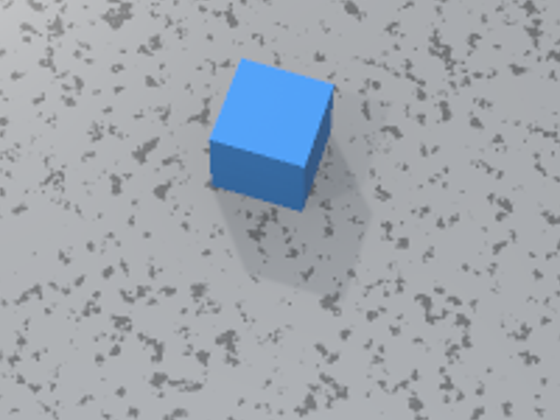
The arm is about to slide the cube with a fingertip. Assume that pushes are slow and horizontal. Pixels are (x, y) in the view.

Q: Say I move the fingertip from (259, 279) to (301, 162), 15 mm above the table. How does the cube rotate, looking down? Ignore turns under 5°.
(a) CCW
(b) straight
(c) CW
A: a

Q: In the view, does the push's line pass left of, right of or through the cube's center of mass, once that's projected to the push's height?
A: Right of it

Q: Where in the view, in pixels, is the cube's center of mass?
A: (272, 135)

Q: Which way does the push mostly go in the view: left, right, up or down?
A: up
